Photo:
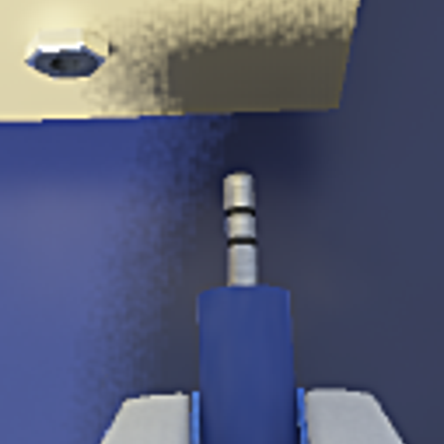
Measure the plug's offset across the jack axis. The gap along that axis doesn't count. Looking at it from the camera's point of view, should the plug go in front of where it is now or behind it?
front

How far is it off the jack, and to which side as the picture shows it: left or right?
20.7 mm to the right

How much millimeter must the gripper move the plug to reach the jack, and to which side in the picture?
20.7 mm to the left

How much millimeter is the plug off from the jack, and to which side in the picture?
20.7 mm to the right
